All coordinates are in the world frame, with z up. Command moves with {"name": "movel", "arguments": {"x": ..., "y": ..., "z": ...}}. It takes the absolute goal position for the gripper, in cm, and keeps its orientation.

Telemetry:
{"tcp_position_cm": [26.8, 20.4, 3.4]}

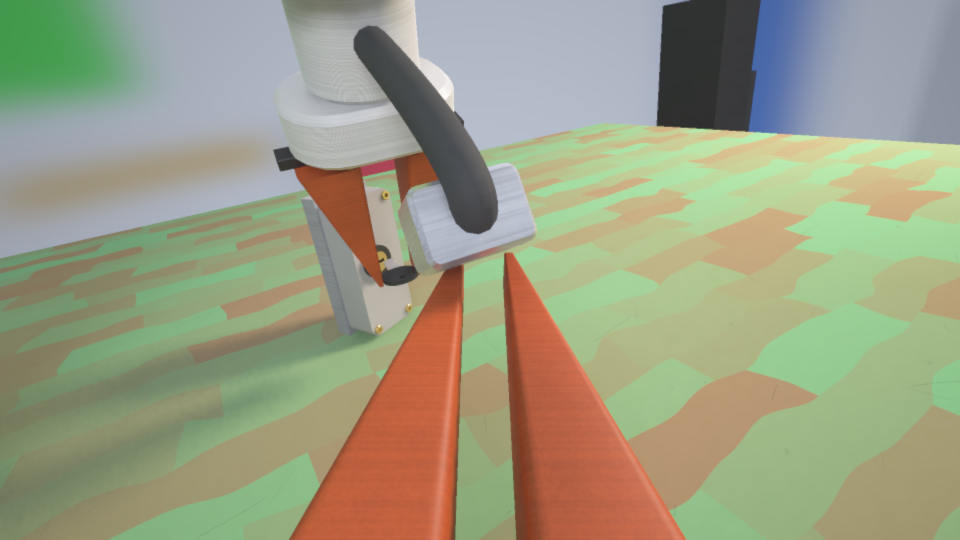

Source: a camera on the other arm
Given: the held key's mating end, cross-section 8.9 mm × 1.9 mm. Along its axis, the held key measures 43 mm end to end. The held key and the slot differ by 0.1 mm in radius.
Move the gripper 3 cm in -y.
{"name": "movel", "arguments": {"x": 26.8, "y": 17.4, "z": 3.4}}
